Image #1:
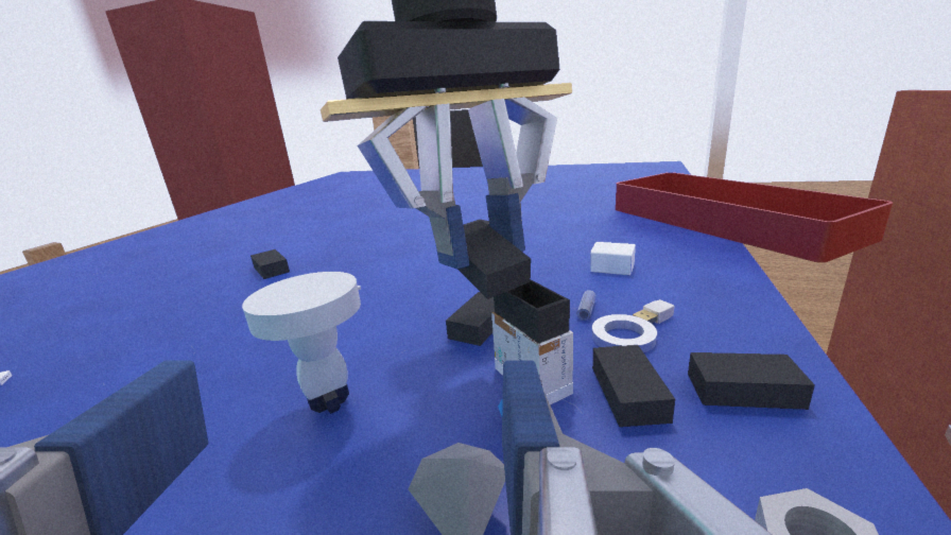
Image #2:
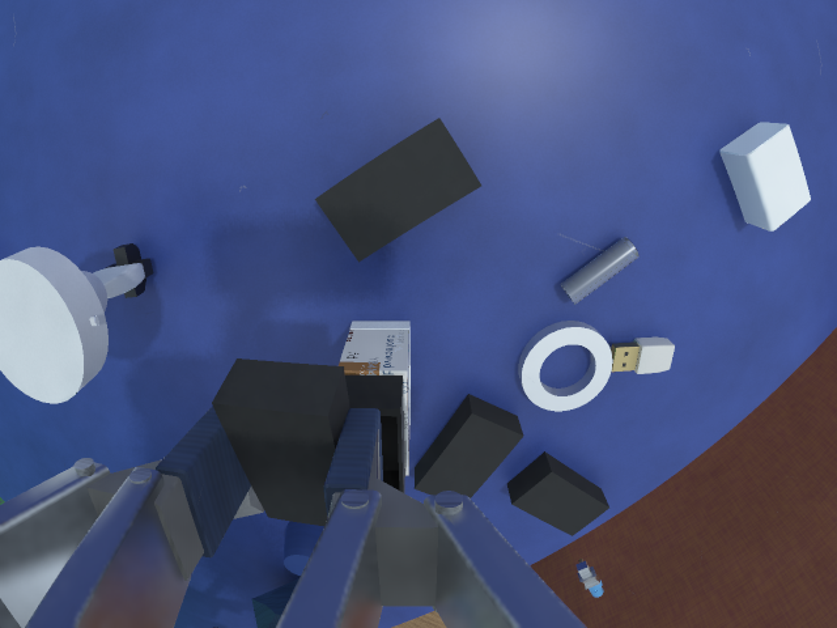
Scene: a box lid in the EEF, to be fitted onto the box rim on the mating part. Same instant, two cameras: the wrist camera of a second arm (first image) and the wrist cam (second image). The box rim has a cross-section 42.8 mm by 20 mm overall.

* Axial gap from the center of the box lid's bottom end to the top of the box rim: 10.8 mm
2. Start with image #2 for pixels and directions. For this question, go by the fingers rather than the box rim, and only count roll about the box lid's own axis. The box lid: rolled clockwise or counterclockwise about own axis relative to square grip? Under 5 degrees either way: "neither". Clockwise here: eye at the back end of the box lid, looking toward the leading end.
neither
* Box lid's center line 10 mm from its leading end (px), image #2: x=297, y=460
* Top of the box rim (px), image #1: x=528, y=291
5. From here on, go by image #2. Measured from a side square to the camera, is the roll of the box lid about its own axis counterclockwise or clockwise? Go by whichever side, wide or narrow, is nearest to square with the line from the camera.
Counterclockwise
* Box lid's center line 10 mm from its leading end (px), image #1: x=483, y=253
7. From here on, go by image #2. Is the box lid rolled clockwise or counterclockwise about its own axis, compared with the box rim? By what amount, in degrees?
0 degrees
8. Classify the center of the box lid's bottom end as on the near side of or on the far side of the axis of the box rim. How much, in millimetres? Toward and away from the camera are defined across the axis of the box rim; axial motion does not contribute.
16.4 mm to the near side
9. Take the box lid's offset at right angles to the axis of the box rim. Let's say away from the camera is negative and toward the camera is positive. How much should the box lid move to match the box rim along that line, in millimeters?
-16.4 mm
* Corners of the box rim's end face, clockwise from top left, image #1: x=492, y=283, x=521, y=274, x=569, y=299, x=538, y=311
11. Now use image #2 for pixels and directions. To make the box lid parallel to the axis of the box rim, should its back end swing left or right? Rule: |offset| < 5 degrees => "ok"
ok
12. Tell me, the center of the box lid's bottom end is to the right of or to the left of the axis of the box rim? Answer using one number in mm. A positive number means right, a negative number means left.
-19.7
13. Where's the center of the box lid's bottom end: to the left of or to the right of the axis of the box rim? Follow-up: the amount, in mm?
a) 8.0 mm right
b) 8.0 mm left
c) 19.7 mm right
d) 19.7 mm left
d
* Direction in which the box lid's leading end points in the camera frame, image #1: [0.04, 0.82, 0.57]
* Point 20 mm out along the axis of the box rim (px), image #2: x=363, y=512
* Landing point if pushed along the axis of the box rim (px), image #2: x=314, y=408
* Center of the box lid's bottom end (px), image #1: x=484, y=268
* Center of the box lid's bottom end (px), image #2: x=307, y=431
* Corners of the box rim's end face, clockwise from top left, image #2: x=330, y=407, x=401, y=409, x=403, y=510, x=345, y=509
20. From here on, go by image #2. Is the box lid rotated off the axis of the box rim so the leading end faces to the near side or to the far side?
Near side
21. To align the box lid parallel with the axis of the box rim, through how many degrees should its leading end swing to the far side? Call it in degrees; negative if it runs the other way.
13
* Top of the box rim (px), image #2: x=370, y=464
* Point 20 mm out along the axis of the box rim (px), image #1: x=527, y=256
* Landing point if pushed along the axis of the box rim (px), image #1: x=485, y=285
